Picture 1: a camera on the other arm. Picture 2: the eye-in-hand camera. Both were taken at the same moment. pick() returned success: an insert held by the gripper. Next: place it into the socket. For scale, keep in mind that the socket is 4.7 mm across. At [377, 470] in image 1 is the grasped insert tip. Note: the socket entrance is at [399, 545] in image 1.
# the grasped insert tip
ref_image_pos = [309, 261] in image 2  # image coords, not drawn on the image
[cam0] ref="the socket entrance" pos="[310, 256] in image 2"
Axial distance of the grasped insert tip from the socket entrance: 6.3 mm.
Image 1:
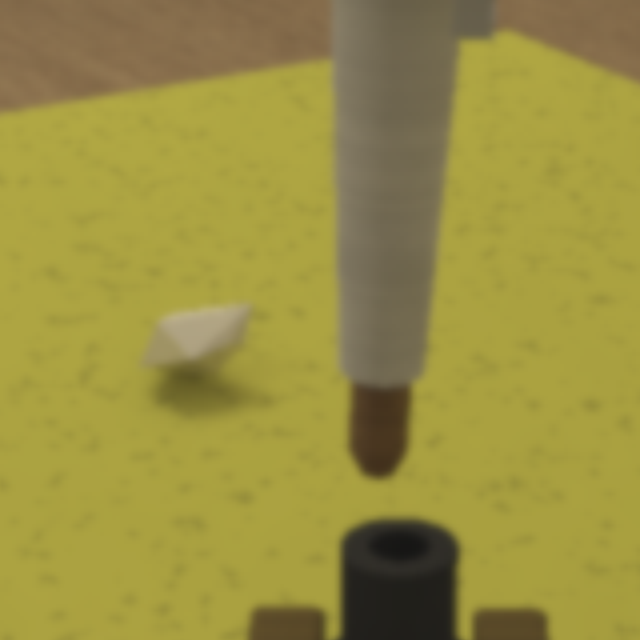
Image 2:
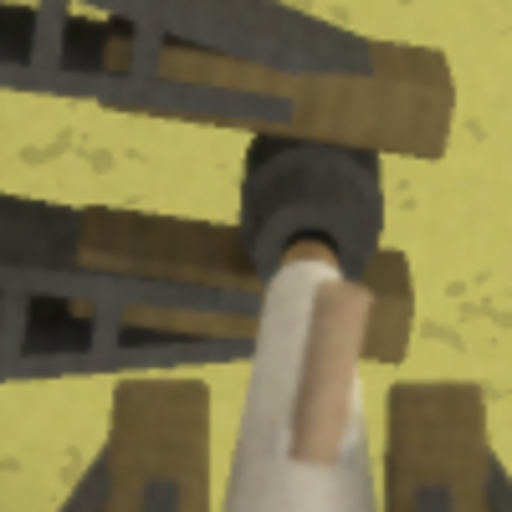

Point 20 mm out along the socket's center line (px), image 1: [401, 290]
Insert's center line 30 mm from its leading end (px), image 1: [395, 52]
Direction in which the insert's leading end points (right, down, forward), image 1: [-0.05, 0.81, 0.58]
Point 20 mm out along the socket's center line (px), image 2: [309, 343]
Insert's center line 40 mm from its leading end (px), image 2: [301, 480]
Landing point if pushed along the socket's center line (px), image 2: [309, 235]
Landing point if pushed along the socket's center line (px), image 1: [377, 547]
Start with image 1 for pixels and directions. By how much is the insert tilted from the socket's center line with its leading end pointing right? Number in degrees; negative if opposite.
-2
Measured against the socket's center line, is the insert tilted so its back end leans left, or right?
Right
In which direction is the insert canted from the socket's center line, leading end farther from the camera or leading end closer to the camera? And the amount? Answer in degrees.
0°
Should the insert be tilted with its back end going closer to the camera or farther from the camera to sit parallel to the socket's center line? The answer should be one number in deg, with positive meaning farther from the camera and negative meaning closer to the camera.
0
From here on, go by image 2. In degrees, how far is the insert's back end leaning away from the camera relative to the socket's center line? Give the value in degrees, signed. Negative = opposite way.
2
